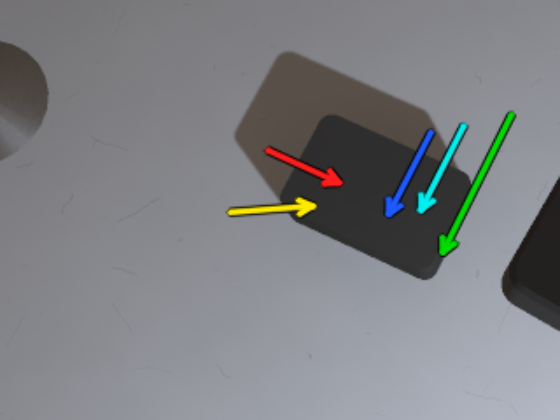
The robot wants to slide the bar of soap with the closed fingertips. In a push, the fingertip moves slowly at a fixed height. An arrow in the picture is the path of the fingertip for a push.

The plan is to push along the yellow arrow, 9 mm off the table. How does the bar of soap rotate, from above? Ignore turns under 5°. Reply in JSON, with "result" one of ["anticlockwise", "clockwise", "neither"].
{"result": "neither"}
